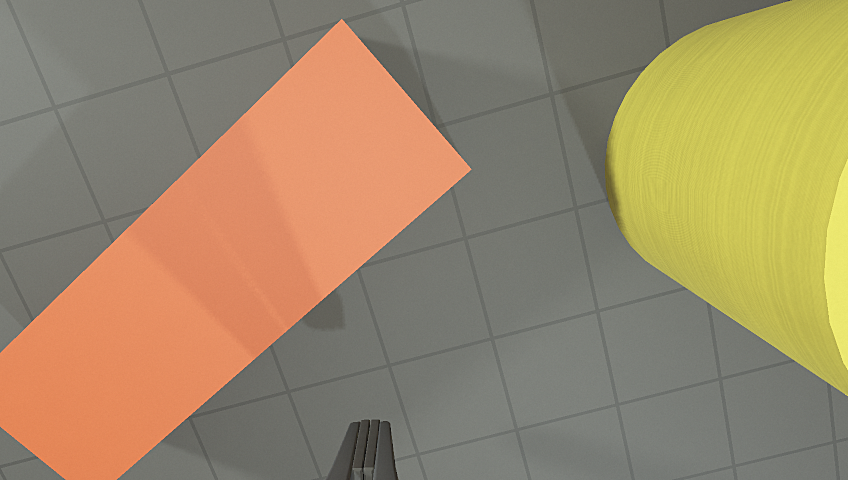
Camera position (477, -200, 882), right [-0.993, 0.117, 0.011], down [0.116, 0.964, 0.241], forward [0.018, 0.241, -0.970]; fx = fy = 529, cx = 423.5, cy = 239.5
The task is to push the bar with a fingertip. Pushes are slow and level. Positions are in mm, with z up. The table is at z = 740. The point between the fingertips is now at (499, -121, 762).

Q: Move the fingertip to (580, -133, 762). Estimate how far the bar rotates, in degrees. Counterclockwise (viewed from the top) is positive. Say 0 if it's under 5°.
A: -17
